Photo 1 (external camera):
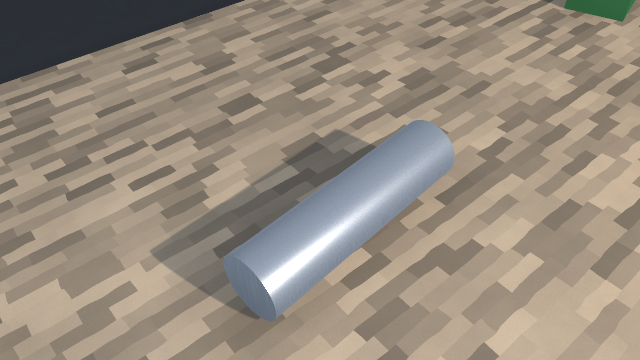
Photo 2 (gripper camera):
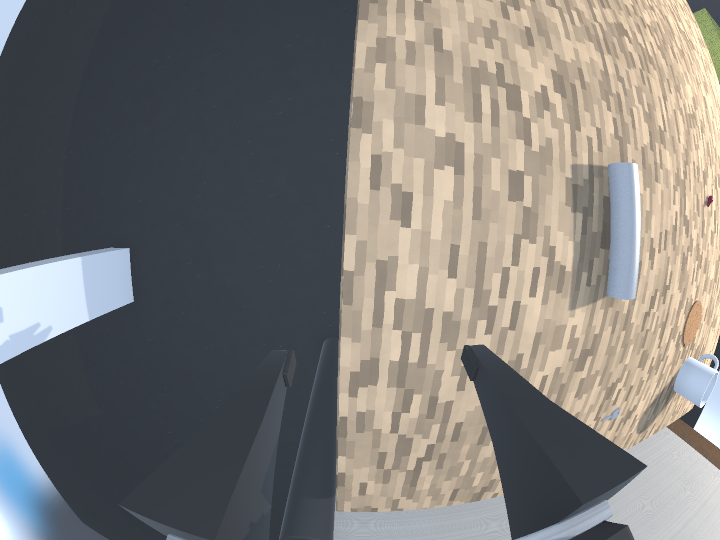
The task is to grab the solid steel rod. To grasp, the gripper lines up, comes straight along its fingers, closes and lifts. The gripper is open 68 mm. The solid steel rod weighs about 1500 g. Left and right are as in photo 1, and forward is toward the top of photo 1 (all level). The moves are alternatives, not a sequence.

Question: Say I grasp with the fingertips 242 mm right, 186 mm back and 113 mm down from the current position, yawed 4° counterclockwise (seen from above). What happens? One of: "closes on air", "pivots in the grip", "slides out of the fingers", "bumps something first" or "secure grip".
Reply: slides out of the fingers

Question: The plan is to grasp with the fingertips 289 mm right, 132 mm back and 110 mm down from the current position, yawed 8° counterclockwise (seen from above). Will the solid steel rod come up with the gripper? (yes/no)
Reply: no

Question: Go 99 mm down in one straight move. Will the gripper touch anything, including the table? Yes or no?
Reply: No
